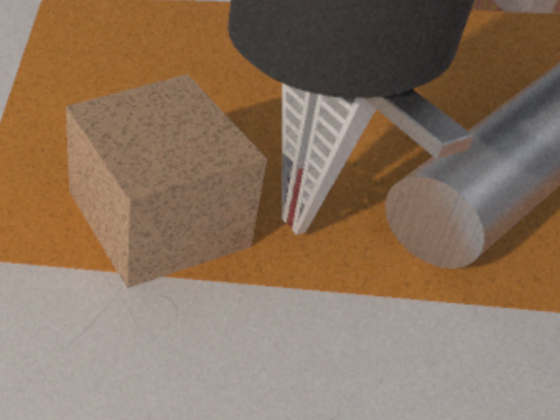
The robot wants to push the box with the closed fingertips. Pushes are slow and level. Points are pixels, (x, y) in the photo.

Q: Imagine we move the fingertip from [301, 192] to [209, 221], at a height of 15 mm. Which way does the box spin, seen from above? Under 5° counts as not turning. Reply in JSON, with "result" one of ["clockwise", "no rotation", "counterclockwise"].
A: {"result": "clockwise"}

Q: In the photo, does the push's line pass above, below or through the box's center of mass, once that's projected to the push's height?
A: Below it

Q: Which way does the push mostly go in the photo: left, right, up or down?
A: left
